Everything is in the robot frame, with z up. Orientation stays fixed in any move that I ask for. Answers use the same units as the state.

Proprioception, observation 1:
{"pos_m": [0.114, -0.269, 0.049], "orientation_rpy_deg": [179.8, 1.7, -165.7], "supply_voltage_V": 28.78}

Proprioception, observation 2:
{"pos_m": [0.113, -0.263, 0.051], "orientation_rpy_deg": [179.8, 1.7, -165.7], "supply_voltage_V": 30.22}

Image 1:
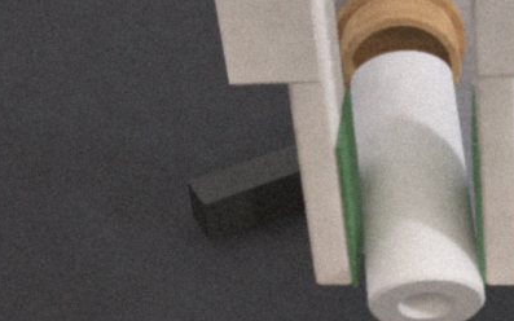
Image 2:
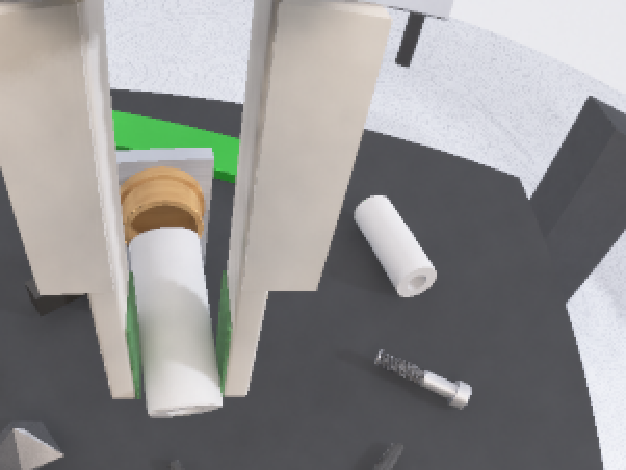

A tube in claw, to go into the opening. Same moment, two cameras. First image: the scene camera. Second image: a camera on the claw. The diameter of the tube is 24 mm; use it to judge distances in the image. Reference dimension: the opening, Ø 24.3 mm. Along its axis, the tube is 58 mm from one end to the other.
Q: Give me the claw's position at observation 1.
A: [0.114, -0.269, 0.049]

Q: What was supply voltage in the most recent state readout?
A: 30.22 V
